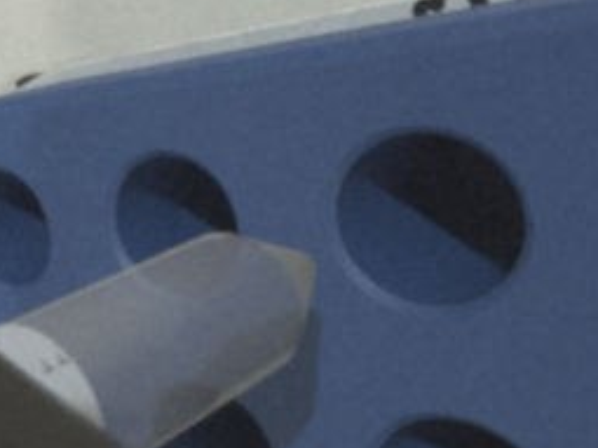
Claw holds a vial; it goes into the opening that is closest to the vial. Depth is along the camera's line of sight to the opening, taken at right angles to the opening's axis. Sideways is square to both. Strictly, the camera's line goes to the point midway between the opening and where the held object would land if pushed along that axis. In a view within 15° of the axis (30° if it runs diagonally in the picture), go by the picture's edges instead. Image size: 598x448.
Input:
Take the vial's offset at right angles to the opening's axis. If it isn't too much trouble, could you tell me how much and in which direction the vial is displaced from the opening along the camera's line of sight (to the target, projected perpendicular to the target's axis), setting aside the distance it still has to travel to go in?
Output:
3.8 mm away from the camera

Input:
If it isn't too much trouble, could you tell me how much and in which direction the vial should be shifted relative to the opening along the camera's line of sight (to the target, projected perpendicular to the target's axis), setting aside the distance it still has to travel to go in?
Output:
3.8 mm toward the camera
